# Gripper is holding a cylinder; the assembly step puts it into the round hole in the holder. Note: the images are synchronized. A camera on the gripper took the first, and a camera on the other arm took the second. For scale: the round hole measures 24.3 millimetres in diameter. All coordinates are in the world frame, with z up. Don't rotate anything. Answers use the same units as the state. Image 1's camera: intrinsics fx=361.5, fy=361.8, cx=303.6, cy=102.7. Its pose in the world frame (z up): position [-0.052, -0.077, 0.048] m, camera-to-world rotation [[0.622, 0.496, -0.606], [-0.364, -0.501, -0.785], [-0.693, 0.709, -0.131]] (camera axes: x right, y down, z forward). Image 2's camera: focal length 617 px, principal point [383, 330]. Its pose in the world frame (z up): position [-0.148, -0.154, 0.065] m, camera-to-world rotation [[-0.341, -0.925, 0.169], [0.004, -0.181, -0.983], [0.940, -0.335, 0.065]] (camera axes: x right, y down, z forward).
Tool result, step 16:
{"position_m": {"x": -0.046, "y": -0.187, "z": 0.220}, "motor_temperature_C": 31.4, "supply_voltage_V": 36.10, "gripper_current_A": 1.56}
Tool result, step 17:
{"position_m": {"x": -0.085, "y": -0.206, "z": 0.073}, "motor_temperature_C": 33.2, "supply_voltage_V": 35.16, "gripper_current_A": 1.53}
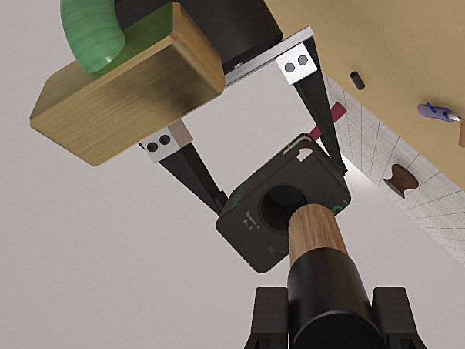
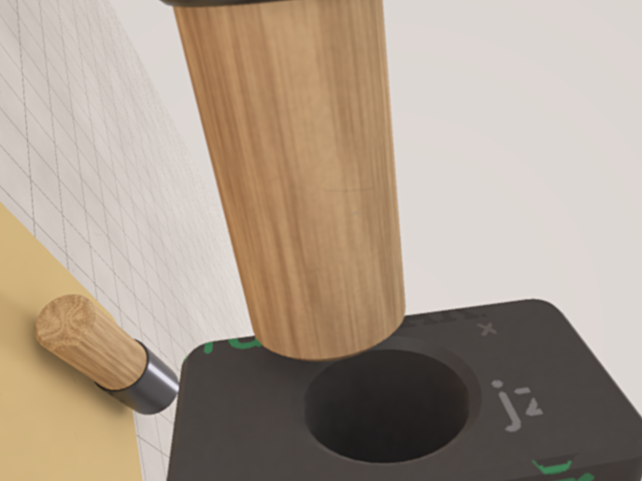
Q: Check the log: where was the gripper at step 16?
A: {"x": -0.046, "y": -0.187, "z": 0.220}
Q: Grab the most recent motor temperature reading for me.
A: 33.2 C
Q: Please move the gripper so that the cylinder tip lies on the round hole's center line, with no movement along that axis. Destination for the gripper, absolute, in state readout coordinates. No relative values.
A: {"x": -0.097, "y": -0.197, "z": 0.078}
